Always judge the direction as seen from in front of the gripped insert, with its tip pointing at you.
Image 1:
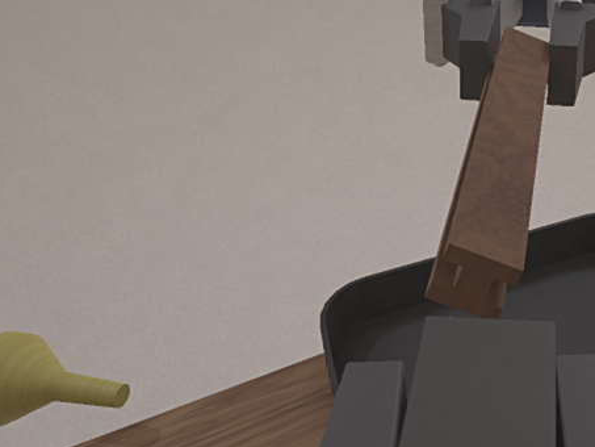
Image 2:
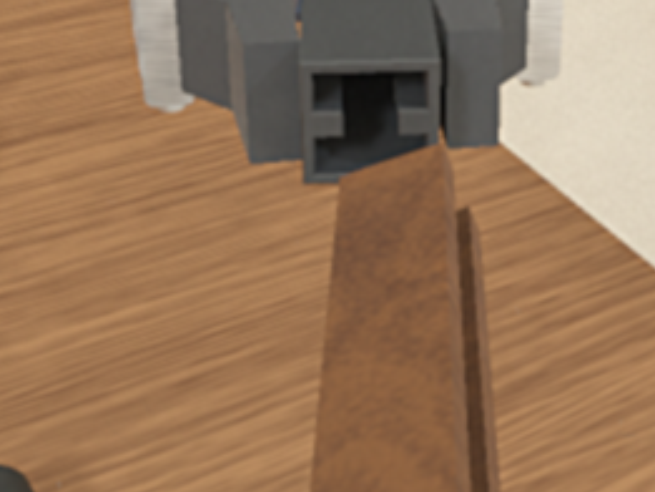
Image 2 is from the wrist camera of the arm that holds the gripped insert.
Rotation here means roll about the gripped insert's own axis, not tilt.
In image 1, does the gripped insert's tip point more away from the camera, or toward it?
Toward

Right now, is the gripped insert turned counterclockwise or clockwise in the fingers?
Clockwise
